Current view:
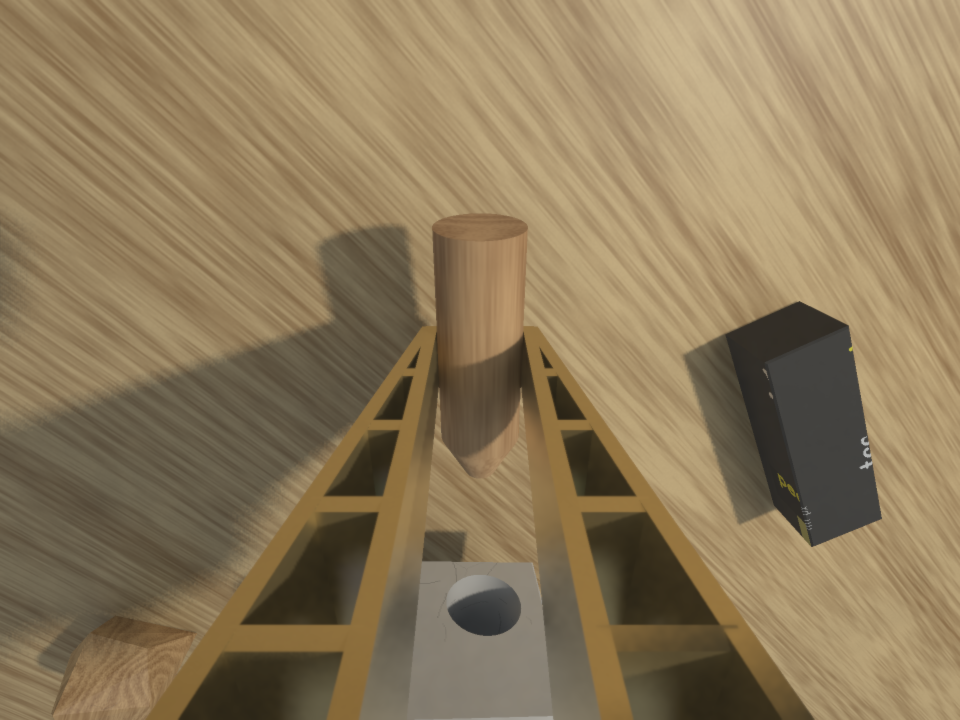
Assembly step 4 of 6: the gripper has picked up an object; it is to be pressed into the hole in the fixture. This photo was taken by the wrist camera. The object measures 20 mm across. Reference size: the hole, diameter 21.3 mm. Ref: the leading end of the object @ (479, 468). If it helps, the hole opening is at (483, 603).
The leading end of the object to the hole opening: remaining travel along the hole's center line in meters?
0.0389 m

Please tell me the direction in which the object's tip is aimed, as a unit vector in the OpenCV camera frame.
[0.00, 0.86, 0.50]

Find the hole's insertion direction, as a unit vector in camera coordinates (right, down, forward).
[-0.11, 0.91, 0.40]

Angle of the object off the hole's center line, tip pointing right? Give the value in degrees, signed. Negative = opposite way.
6

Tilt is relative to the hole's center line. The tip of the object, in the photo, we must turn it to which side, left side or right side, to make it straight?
left

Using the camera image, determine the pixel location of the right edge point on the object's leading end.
(494, 469)

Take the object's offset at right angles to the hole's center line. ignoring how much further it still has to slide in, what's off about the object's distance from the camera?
it's too far

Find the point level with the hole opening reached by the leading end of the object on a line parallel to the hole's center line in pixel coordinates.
(465, 577)

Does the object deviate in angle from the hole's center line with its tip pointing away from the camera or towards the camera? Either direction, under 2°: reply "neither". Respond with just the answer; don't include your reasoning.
Away

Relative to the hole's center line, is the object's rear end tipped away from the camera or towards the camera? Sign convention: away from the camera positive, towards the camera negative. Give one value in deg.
-7

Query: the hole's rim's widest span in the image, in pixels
75

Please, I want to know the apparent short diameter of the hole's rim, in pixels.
60

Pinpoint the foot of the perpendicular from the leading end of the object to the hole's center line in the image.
(501, 491)
